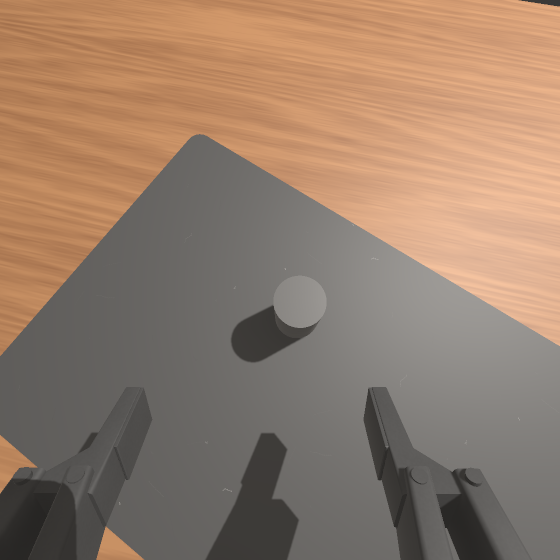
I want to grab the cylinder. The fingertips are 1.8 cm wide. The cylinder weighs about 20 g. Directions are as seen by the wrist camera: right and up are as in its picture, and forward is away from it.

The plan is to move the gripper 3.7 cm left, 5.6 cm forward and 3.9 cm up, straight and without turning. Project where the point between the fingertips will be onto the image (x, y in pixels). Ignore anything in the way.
[195, 295]

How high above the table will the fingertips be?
2.5 cm

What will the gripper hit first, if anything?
The cylinder

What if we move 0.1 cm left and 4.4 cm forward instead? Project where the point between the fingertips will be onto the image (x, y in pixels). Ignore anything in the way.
[261, 373]

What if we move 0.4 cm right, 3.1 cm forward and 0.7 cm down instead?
[269, 394]

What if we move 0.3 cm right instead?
[264, 403]

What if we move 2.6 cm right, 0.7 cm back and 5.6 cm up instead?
[328, 255]
